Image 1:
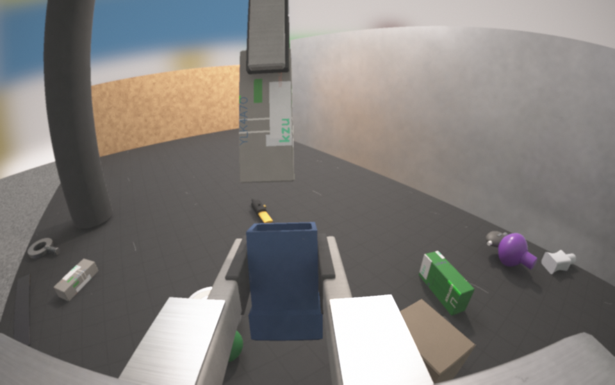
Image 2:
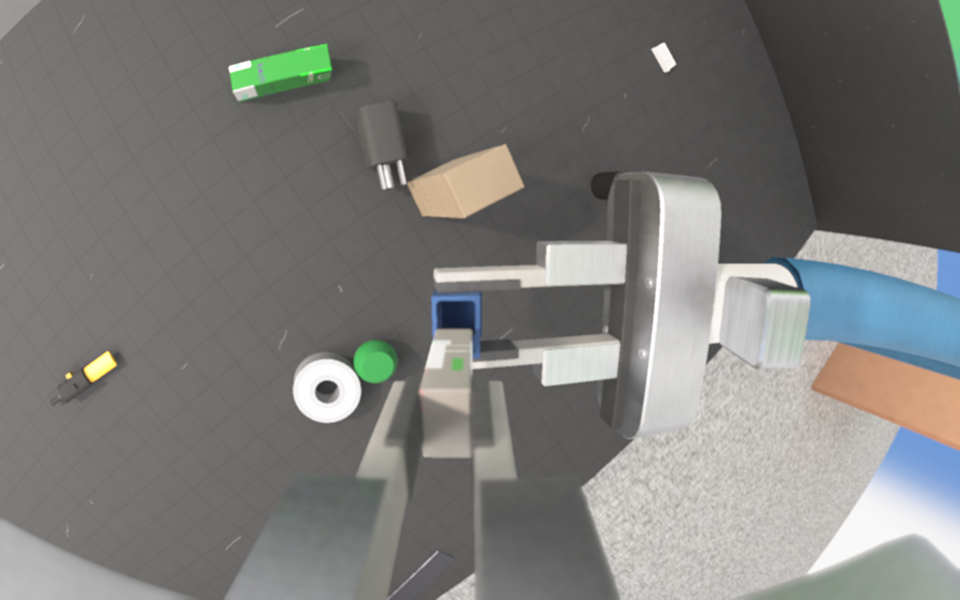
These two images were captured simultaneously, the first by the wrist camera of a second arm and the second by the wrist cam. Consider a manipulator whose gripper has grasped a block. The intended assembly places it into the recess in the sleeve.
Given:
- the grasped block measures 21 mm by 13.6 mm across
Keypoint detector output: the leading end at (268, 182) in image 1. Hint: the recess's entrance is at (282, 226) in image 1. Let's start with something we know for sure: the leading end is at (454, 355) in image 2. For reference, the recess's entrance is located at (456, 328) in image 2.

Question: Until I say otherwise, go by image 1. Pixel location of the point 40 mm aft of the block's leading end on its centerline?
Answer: (266, 86)

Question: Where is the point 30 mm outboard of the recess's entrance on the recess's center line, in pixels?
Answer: (280, 153)

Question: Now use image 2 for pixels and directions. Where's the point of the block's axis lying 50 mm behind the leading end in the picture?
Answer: (447, 416)

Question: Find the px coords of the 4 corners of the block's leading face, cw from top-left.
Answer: (437, 330), (470, 330), (470, 379), (438, 379)

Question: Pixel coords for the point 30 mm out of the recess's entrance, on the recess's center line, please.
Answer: (453, 352)

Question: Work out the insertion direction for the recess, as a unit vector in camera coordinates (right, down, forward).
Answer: [-0.01, -0.24, 0.97]

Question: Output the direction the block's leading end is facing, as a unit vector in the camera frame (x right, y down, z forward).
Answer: [-0.01, -0.24, 0.97]

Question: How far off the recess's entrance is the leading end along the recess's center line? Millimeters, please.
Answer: 18.4 mm

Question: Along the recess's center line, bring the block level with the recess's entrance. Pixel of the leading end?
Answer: (456, 340)

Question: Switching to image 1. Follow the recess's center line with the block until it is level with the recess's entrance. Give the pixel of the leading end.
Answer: (270, 227)

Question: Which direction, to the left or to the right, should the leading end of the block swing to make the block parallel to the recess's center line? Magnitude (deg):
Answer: 0.0°

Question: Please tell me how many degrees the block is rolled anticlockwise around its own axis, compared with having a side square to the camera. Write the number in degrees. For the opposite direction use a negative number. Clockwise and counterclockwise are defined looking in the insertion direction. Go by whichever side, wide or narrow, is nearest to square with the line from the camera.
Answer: -6.5

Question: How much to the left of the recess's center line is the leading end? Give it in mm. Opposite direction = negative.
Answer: 5.3
